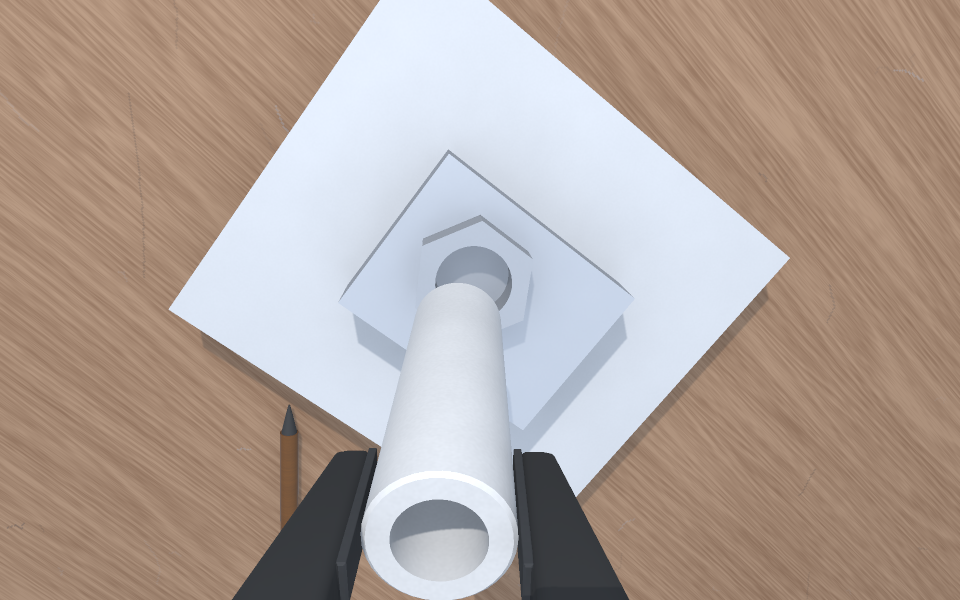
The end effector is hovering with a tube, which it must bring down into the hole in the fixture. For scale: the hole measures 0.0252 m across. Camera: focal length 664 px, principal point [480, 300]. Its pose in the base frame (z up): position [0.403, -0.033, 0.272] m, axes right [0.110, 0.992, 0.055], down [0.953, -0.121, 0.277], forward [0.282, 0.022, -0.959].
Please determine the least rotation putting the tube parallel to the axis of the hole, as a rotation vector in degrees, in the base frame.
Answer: [-4, -3, 0]
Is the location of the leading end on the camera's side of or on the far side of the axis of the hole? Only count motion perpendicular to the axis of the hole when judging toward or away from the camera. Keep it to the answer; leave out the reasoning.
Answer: Far side
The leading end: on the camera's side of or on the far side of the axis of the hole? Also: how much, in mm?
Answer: Far side, 2.9 mm
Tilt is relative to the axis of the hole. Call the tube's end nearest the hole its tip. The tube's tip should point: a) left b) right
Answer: a
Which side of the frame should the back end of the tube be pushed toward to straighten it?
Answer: Right
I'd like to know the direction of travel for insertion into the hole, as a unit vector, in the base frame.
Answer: [0.00, 0.00, -1.00]
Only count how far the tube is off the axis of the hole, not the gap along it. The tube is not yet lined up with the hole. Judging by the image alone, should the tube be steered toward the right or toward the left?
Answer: Toward the right
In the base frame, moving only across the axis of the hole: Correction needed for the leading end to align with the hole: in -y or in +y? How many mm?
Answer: +y, 6.3 mm
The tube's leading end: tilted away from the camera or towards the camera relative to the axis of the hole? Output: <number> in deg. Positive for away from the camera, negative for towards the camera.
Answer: -3
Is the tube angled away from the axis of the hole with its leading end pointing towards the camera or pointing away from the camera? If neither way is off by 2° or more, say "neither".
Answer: Towards
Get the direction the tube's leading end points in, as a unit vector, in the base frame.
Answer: [-0.05, 0.06, -1.00]
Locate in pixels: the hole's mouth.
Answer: [473, 283]
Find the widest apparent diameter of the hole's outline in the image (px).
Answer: 77 px
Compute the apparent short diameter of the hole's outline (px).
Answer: 74 px
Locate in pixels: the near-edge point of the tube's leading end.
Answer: [452, 283]
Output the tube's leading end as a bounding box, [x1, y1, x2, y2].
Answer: [415, 282, 500, 362]
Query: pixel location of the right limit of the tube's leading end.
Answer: [500, 319]
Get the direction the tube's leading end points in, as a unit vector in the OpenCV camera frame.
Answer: [0.00, -0.33, 0.94]
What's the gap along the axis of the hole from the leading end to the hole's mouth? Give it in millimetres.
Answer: Hard to tell from nearly end-on: probably 26 to 49 mm. A look from the side would help.
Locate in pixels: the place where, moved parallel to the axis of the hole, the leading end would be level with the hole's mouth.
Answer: [455, 294]
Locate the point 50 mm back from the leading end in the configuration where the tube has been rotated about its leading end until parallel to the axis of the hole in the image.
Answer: [463, 397]
